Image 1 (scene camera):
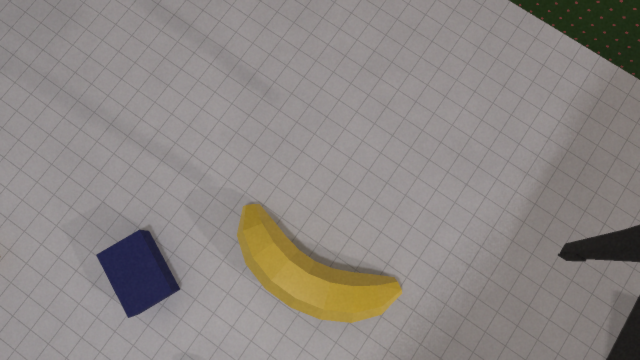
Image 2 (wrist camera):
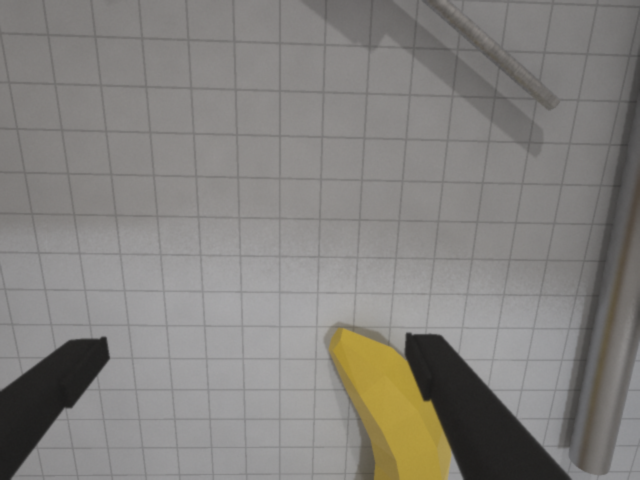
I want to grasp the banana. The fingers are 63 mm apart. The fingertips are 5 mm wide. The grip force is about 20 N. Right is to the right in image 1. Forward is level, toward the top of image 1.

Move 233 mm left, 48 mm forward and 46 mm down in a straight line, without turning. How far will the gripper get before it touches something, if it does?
All the way
